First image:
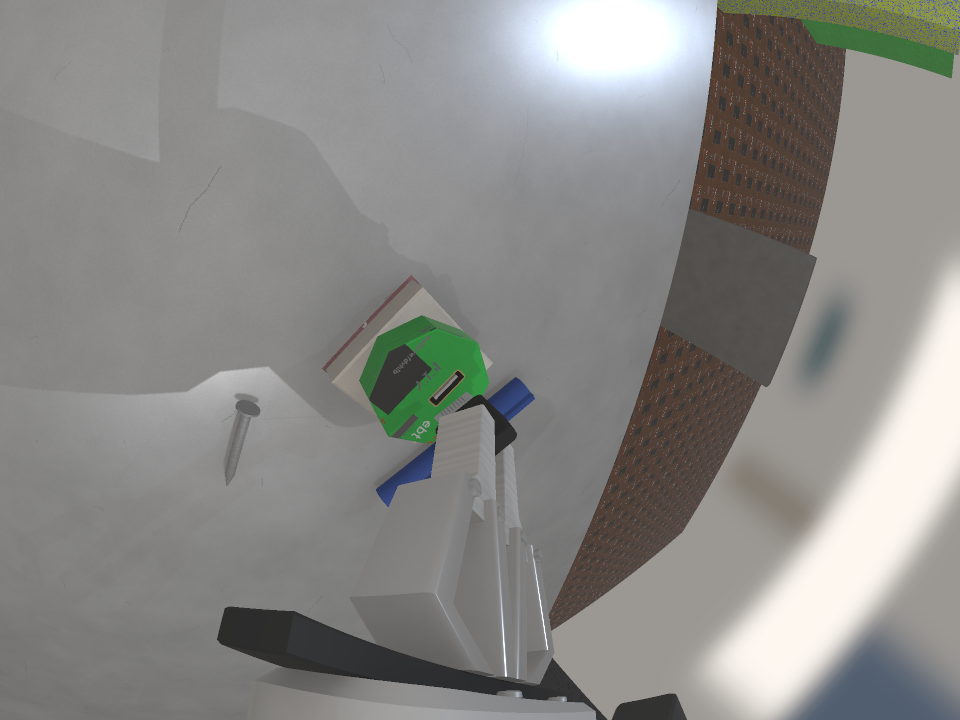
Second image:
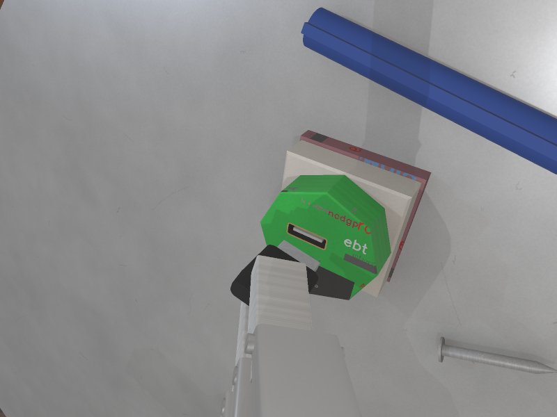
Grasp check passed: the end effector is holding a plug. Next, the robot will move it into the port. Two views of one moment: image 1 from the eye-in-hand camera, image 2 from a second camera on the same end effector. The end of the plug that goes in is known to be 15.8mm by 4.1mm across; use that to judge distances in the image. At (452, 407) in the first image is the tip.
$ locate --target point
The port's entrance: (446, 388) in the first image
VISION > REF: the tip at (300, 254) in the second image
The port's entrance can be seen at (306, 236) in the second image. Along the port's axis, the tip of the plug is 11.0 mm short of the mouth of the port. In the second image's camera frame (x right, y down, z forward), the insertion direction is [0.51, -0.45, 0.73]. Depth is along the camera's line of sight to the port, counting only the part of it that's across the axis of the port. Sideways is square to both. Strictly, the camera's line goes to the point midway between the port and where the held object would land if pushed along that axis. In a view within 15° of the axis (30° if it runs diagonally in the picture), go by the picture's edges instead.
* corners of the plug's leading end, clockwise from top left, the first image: (433, 417), (466, 391), (471, 398), (439, 423)
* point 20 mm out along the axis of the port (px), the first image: (469, 413)
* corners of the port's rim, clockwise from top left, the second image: (288, 223), (326, 239), (324, 249), (287, 232)
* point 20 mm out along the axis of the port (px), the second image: (280, 264)
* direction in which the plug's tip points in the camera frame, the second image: [0.51, -0.45, 0.73]
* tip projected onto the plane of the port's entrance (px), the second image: (313, 239)
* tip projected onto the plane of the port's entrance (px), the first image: (441, 394)
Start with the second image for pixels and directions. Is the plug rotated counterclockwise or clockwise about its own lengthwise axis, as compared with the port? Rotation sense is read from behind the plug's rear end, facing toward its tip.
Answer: clockwise
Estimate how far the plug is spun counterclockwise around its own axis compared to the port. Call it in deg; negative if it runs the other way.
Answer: -10
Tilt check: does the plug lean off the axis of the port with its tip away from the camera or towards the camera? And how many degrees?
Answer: 0°
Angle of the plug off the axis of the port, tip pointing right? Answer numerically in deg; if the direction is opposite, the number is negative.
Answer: 0
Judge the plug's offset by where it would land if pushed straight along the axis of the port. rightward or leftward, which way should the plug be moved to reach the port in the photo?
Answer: leftward
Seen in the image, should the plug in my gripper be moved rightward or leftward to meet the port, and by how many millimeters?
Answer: Leftward, 2.9 mm
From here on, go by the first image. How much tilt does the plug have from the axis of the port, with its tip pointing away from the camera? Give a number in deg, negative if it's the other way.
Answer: 0
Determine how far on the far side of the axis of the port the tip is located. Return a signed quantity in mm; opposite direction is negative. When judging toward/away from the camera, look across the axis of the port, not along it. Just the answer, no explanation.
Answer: 0.4
